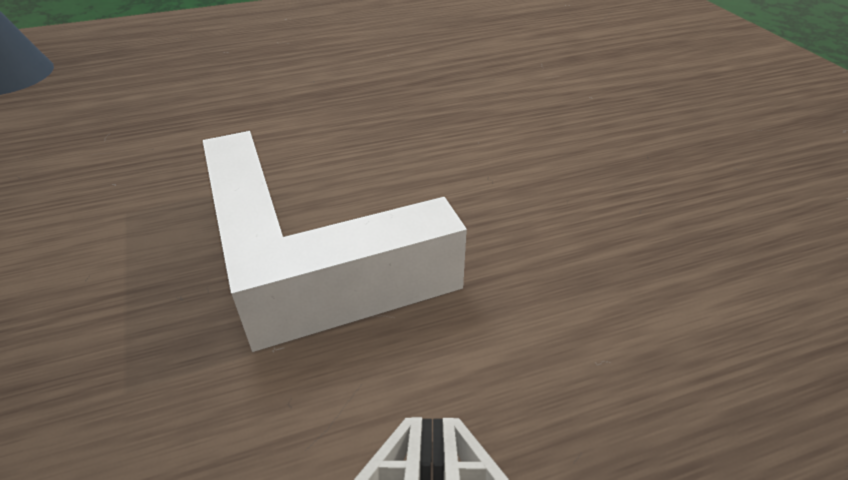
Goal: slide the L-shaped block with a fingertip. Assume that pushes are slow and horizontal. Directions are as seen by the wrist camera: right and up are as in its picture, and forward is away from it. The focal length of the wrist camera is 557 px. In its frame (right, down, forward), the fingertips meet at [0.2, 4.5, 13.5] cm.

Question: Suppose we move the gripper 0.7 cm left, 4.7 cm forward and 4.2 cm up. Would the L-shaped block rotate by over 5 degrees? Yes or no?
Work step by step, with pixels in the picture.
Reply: The push goes from [432, 426] to [408, 249].
In the picture, it goes mostly up.
The center of mass is at [298, 242]. Projected to the push's height, it's at [297, 237].
The push's line passes right of the center of mass.
Pushing up, right of the center of mass, turns it counterclockwise.
Answer: Yes
